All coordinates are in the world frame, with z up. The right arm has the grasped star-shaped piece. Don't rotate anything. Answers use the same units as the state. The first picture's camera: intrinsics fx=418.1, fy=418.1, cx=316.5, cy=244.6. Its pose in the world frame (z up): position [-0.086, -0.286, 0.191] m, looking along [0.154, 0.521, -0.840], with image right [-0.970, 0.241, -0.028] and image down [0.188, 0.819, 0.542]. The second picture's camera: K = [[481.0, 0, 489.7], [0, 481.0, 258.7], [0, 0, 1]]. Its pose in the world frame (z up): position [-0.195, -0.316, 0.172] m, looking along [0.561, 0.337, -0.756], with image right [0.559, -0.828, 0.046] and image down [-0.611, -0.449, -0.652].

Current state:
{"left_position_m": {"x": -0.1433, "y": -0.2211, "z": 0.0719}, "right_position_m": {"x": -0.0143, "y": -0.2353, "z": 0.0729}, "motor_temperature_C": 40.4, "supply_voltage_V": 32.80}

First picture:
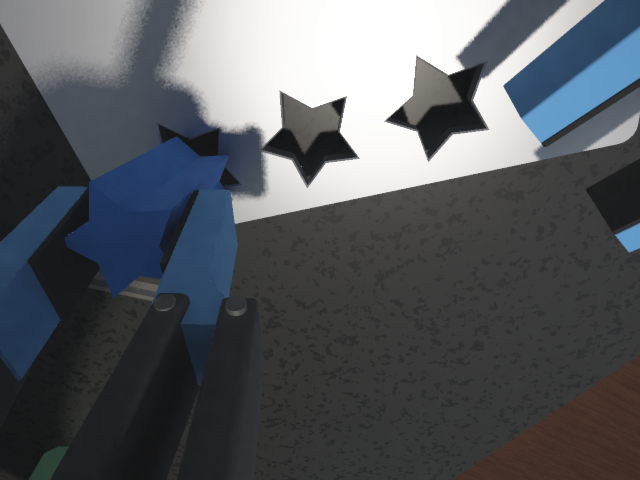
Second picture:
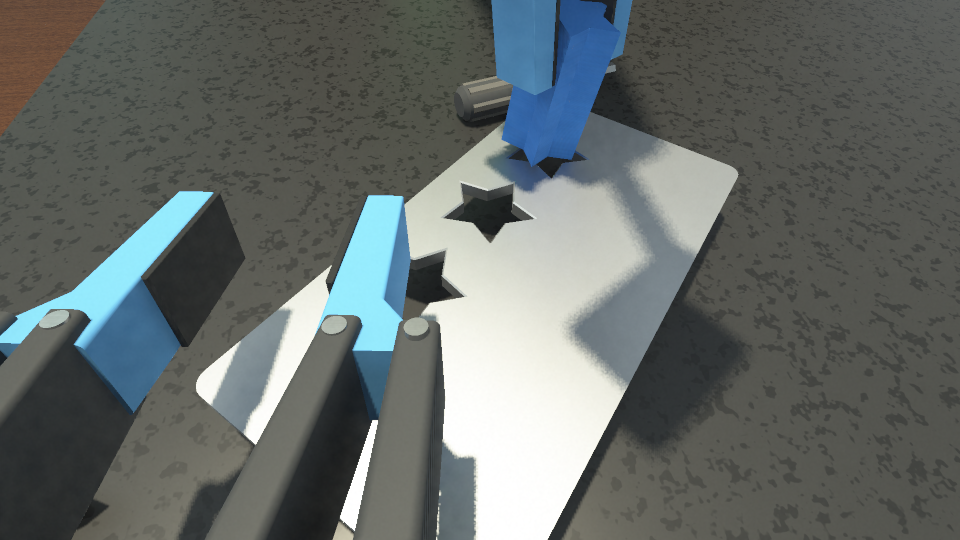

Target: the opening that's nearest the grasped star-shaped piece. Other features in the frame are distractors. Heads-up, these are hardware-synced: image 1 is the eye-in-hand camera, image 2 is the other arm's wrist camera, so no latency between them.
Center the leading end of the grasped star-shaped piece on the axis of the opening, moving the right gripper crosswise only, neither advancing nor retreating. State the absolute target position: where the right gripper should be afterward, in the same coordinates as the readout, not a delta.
{"x": -0.0141, "y": -0.2402, "z": 0.0729}

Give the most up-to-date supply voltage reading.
32.80 V
